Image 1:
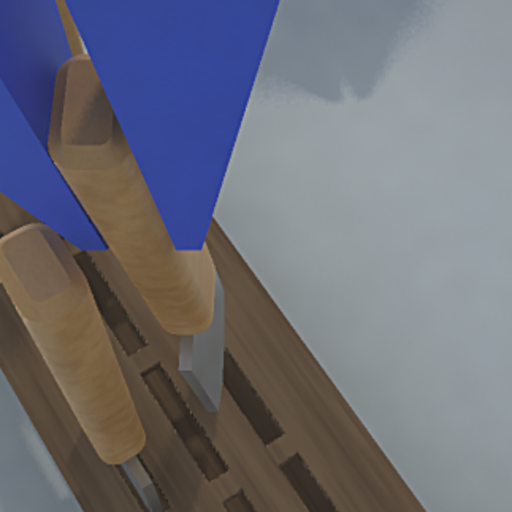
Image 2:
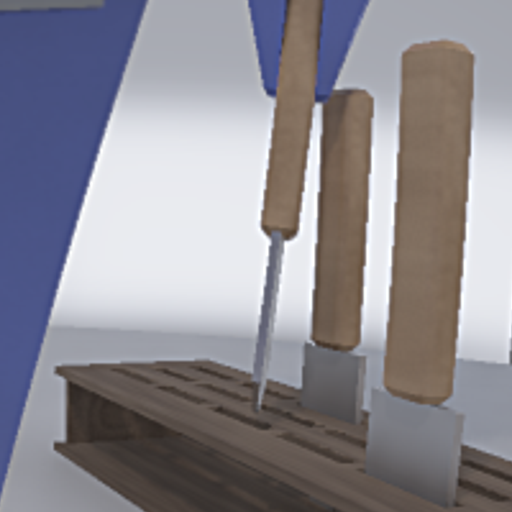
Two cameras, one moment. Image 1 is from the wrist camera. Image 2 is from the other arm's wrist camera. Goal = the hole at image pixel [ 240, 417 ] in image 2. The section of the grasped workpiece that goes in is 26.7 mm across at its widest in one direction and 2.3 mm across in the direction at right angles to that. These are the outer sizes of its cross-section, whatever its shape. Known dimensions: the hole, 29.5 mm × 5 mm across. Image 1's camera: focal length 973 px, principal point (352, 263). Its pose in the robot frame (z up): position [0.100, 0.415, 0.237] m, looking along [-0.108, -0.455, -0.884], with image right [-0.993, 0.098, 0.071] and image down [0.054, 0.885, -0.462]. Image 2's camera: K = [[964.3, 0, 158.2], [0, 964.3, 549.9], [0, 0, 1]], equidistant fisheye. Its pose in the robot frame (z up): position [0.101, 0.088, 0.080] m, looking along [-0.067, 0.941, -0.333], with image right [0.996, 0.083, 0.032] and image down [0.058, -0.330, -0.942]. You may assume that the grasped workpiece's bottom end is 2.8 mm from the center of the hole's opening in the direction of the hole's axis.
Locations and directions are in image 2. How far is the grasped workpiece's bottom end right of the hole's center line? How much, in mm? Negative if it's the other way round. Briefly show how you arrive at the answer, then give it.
Leading end at (255, 411), hole at (240, 417)
Gap along the axis ≈ 2.8 mm
Pushed straight in, it lands at (254, 422)
Its miss has a component of 14.4 px right
Scale that way ≈ 3.84 px/mm
Offset = 14.4 / 3.84 = 3.8 mm
Answer: 3.8
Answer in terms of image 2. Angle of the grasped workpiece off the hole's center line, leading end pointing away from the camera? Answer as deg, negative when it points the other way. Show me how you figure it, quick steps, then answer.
If it were straight, the grasped workpiece would be seen about 79° from end-on
It's seen about 87° from end-on
Its tail end leans 87 - 79 = 8° away from the camera, so its leading end points towards the camera
Answer: -8
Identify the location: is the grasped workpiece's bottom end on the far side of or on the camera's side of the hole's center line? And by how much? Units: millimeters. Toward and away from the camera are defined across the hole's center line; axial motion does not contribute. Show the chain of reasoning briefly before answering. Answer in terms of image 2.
Image 2: leading end at (255, 411), hole at (240, 417)
Image 1: leading end at (220, 359), hole at (238, 386)
Let g be the gap along the axis, d the offset away from image 2's camera, and s the offset to the right in image 2
s ≈ 3.7 mm
In image 2 it looks 1.7 mm out along the axis: 0.98 g + 0.2 d = 1.7
In image 1 it looks 6.4 mm out along the axis: 0.35 g - 0.93 d + 0.06 s = 6.4
Solving: g = 2.9 mm, d = -5.6 mm
Answer: Camera's side, 5.6 mm
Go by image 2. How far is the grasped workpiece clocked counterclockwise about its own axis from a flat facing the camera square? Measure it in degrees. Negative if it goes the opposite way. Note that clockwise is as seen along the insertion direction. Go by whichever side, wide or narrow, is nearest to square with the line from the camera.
-3
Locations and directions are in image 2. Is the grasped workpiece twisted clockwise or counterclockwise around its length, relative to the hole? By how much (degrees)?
Clockwise, 35°
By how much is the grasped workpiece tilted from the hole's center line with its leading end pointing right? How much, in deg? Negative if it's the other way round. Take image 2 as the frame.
-5
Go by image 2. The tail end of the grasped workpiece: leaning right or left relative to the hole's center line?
Right
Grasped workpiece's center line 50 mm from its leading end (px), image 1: (184, 288)
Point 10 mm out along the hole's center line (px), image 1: (237, 370)
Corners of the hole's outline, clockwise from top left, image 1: (195, 341), (213, 330), (284, 433), (265, 445)
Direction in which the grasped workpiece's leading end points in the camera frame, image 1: [0.00, 0.34, 0.94]
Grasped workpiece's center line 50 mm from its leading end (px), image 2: (280, 219)
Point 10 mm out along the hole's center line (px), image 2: (242, 379)
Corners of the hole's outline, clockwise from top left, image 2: (206, 407), (222, 406), (278, 428), (261, 429)
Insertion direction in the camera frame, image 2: [-0.03, 0.94, 0.33]
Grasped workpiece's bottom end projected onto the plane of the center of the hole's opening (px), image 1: (221, 364)
